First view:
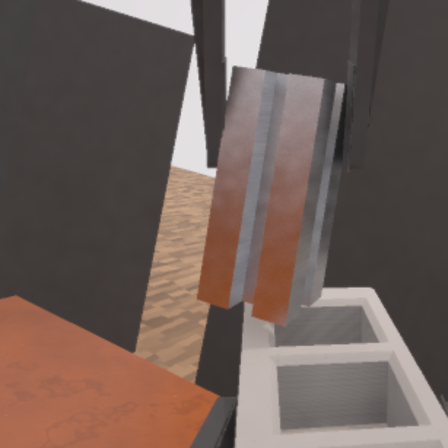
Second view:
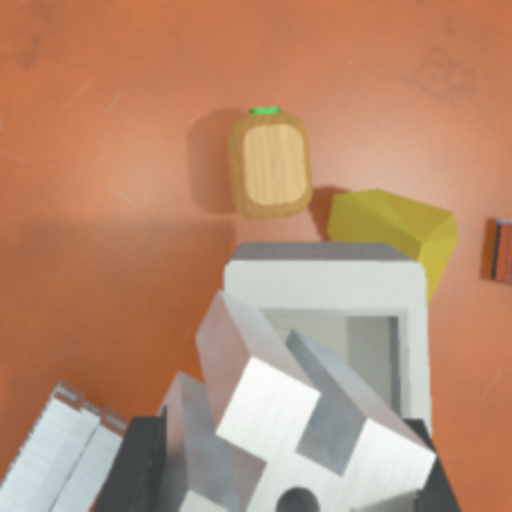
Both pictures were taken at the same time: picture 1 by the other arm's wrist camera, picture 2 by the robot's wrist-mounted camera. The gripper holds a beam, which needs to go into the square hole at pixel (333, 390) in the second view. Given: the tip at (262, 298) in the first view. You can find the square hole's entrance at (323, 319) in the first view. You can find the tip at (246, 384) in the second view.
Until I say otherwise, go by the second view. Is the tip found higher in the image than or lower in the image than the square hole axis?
higher

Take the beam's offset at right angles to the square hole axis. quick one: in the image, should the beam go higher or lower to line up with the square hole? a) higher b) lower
b

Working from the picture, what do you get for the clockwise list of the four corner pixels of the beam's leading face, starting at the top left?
(218, 289), (334, 351), (275, 484), (154, 419)

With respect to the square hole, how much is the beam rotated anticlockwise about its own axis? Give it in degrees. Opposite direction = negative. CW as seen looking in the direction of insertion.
-27

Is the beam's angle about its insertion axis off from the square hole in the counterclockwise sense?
No.

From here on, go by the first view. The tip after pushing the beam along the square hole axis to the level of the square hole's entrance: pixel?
(261, 318)

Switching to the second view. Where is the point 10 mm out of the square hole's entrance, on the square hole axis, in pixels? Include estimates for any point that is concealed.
(336, 401)

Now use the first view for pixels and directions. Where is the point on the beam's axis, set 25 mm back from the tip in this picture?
(274, 222)

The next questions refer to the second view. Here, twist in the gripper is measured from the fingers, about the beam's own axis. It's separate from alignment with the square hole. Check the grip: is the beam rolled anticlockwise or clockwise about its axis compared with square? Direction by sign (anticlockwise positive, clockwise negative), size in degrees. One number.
-27

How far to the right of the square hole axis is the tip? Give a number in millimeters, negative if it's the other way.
-19.7

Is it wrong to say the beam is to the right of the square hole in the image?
Yes

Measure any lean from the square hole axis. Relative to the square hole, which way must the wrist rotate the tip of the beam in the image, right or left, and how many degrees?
Right, 8 degrees

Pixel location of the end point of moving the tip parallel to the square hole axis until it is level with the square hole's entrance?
(247, 377)

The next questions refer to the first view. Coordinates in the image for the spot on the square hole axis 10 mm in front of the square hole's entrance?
(323, 289)

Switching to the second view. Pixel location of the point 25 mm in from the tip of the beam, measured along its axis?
(259, 416)
